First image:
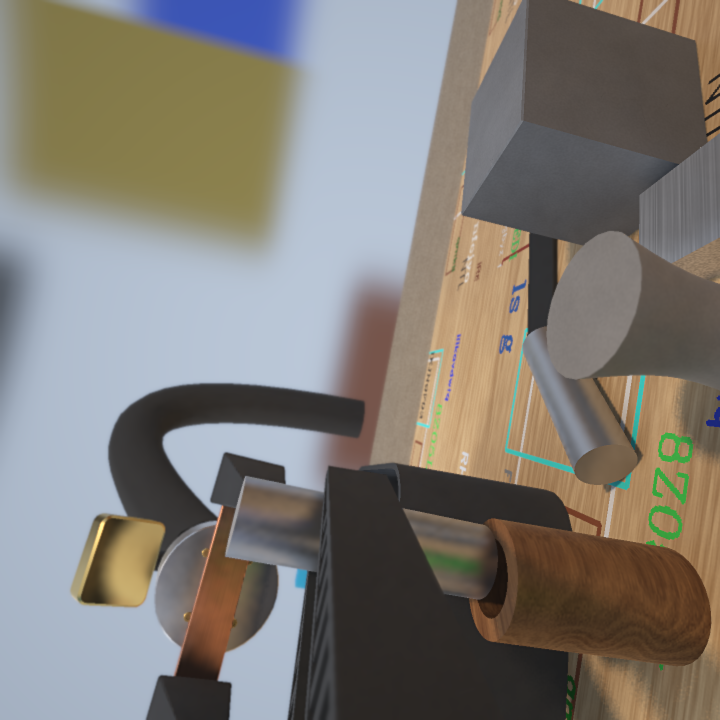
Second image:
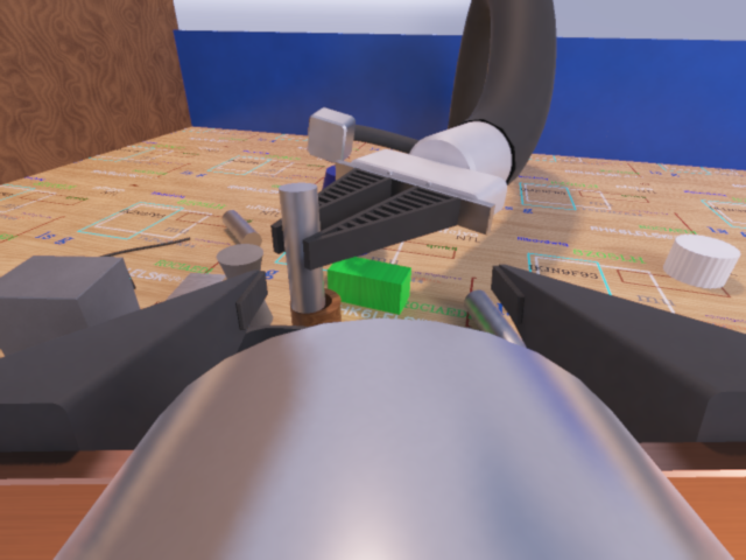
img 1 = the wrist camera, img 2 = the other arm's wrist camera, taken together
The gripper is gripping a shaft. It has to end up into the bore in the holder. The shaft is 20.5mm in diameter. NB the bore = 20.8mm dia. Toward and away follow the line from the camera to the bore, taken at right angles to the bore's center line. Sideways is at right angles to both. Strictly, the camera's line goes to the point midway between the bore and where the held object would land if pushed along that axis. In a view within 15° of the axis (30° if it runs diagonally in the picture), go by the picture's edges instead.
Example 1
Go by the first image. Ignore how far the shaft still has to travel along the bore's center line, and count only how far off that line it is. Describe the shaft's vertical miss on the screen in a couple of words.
Too far up

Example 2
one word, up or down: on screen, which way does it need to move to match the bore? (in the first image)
down

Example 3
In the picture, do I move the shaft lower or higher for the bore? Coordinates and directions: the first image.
Move it lower in the picture.

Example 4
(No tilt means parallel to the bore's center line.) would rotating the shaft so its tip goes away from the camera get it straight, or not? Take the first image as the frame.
no

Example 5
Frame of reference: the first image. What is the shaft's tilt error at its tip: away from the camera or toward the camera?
The tip is off by 5.5° away from the camera.

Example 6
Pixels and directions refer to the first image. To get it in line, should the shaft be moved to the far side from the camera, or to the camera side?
To the camera side, 5.5 mm.

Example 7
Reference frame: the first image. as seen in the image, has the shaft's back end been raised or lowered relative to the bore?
it's been raised.
